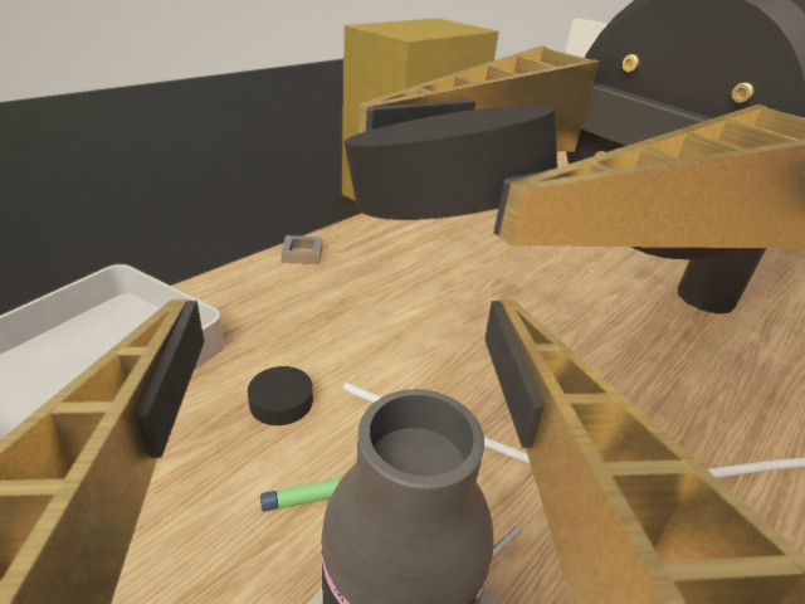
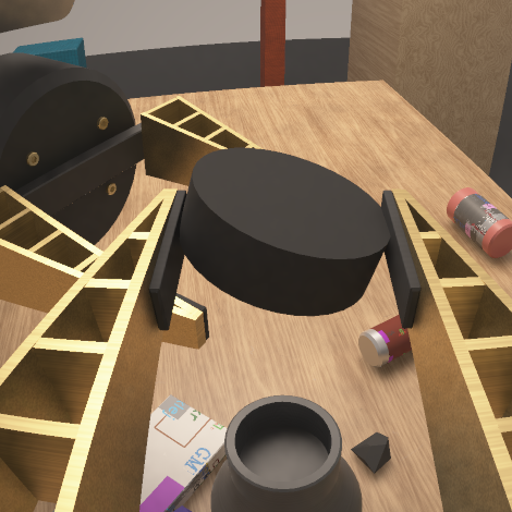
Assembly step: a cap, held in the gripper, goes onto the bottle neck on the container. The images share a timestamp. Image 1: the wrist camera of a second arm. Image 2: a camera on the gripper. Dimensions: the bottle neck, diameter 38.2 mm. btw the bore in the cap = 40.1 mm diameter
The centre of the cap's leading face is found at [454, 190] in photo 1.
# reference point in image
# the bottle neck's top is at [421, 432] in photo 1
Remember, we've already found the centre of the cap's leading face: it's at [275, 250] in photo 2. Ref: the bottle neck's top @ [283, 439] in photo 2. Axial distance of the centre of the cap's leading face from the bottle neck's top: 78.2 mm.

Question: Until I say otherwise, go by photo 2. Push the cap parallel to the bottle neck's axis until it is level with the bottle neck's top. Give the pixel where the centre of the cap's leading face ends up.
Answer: [281, 438]
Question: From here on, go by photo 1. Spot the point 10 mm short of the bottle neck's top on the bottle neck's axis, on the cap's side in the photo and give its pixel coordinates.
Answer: [424, 408]
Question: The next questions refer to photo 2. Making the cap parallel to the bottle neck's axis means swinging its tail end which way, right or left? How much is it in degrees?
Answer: Left, 17°
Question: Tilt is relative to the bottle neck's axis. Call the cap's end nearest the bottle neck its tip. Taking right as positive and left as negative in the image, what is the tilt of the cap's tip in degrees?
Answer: -17°
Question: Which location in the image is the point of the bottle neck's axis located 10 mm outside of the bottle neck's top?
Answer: [282, 423]
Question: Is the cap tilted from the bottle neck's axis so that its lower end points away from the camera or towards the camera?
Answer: Towards
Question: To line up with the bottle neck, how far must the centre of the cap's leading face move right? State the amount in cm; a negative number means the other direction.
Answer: 0.04
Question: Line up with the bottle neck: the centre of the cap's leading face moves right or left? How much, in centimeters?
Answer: Right, 0.04 cm
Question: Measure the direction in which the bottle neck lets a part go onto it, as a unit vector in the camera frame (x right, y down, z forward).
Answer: [-0.05, 0.86, 0.51]
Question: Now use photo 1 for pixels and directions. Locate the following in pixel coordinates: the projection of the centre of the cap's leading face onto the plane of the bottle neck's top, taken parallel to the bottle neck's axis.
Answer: [421, 433]
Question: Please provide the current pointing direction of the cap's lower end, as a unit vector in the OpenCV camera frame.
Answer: [0.16, 0.91, 0.39]
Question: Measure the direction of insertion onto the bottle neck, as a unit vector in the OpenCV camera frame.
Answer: [-0.08, 0.82, 0.56]
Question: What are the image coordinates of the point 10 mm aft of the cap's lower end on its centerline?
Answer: [449, 143]
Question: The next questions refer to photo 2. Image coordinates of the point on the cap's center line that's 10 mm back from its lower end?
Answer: [288, 212]
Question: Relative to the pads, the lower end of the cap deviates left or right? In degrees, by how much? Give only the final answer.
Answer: Left, 17°
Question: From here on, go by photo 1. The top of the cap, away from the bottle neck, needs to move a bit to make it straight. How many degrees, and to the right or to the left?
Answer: 15° to the right
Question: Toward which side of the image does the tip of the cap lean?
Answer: Right
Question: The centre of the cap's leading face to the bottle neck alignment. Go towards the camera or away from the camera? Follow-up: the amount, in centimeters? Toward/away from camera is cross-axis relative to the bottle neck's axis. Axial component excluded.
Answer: Away, 0.06 cm
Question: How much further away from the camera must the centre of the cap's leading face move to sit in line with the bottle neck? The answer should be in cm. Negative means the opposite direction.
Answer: 0.06
